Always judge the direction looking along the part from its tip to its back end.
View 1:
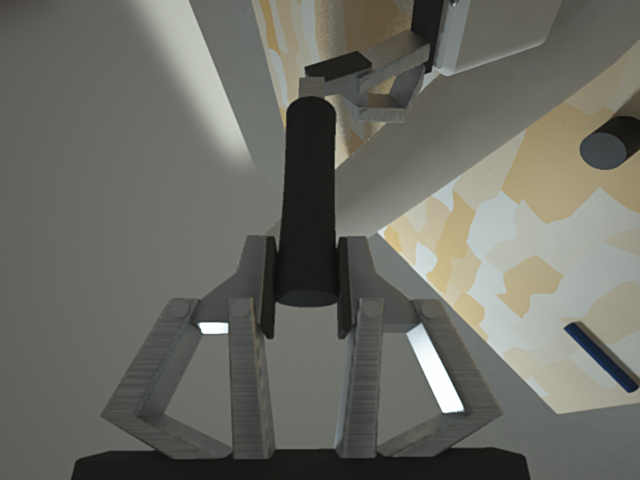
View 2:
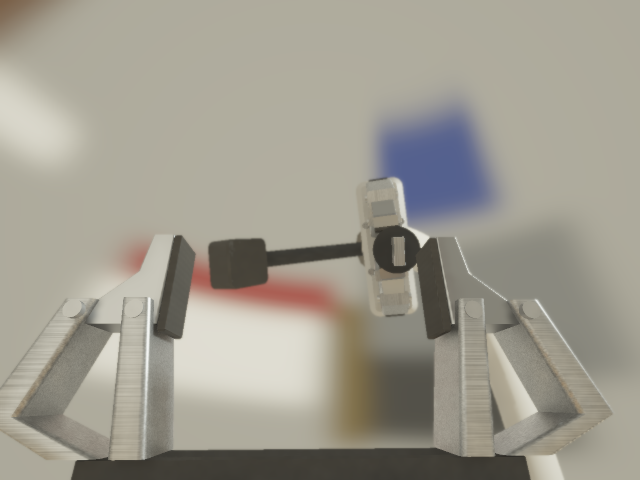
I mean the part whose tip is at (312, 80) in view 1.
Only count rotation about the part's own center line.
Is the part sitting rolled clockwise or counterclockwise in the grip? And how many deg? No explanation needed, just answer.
Clockwise, 5 degrees
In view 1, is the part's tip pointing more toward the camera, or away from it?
Away
